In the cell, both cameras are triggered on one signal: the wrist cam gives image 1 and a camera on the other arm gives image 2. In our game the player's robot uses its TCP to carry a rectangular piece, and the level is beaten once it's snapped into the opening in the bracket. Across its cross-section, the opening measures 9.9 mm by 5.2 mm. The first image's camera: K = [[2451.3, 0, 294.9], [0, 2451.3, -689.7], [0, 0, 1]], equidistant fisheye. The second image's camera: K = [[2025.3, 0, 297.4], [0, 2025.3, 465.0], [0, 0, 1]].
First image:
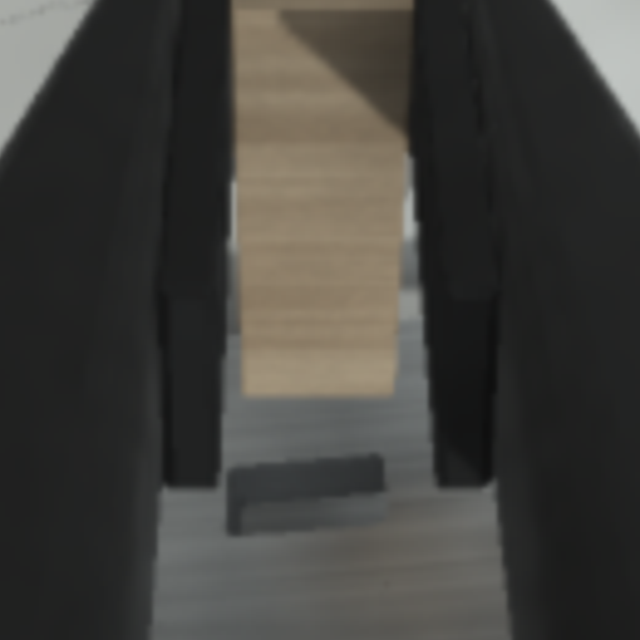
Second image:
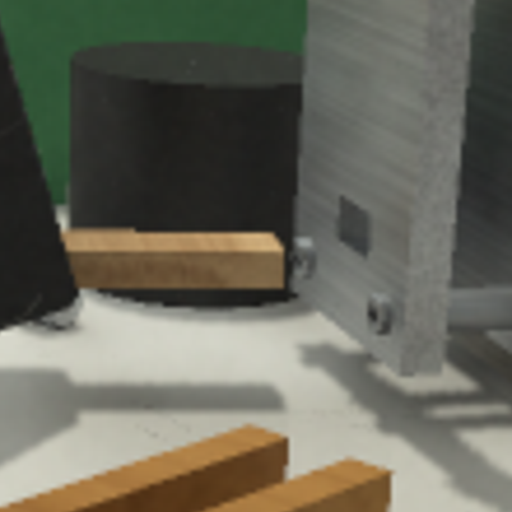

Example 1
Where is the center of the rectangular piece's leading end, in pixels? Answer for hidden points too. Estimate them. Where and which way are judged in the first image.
[317, 366]

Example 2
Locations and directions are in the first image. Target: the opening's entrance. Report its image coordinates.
[305, 495]

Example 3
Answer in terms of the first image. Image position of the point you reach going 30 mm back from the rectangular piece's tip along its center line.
[321, 44]

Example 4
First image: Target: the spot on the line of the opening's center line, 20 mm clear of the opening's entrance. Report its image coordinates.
[244, 320]

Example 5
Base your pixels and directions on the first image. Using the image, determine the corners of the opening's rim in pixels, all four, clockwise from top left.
[226, 466], [384, 452], [386, 524], [224, 537]

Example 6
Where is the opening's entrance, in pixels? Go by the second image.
[353, 226]

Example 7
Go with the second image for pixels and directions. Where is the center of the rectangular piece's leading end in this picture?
[277, 260]

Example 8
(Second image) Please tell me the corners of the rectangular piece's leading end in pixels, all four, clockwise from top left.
[271, 232], [284, 251], [282, 289], [270, 268]

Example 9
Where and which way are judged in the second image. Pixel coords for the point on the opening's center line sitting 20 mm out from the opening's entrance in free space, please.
[185, 231]

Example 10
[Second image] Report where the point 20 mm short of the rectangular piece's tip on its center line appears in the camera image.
[102, 259]

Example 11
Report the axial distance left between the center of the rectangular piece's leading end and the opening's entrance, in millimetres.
8.3 mm

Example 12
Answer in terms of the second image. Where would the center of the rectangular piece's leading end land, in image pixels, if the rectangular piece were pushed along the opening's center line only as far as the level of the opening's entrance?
[344, 258]

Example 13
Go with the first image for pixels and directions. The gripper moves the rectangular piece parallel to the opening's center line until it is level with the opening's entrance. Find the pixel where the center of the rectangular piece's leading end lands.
[339, 435]

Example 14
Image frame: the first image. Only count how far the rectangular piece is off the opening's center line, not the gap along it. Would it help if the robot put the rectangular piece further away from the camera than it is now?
No

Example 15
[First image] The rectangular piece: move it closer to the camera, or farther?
Closer

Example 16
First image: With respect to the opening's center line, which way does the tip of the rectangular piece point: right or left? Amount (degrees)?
left, 9°

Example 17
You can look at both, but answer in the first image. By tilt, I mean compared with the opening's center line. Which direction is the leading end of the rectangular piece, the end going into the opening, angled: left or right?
left

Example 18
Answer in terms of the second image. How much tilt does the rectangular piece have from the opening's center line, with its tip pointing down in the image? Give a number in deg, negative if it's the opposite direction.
2

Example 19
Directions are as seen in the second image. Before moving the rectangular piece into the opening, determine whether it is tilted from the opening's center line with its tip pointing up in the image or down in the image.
down
